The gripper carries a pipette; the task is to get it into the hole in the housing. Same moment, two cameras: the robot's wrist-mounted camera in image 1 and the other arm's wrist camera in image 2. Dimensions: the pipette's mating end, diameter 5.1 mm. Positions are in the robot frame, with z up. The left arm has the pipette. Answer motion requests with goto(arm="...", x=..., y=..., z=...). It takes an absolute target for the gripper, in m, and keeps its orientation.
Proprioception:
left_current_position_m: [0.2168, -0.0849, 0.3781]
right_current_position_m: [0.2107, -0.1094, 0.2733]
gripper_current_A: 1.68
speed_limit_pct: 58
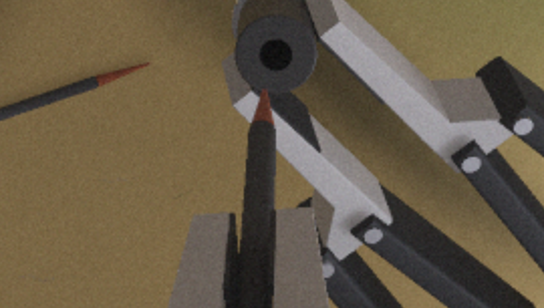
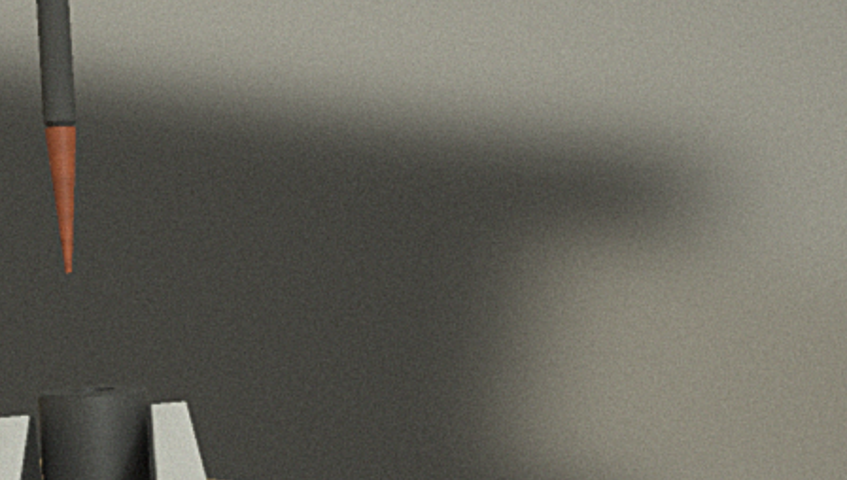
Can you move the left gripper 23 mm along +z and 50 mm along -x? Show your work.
Now at [0.2168, -0.0849, 0.3781]
Move by [-0.0500, 0.0000, 0.0230]
x: 0.2168 - 0.0500 = 0.1668
y: -0.0849 + 0.0000 = -0.0849
z: 0.3781 + 0.0230 = 0.4011
So: goto(arm="left", x=0.1668, y=-0.0849, z=0.4011)
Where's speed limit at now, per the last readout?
58%
